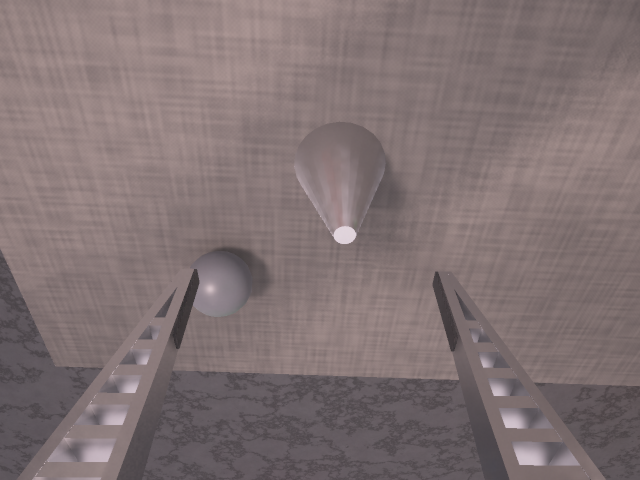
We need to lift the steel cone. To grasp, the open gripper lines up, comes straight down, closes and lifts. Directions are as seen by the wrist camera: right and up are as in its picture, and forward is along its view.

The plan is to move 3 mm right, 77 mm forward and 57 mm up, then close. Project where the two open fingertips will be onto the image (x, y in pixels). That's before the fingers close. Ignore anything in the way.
(245, 147) and (401, 149)

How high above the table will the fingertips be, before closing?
17 mm

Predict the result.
A finger catches its edge, and pushes it aside.

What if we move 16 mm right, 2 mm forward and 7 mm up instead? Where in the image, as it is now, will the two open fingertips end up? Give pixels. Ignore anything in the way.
(248, 254) and (480, 256)

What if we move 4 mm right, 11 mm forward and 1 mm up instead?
(216, 270) and (436, 272)
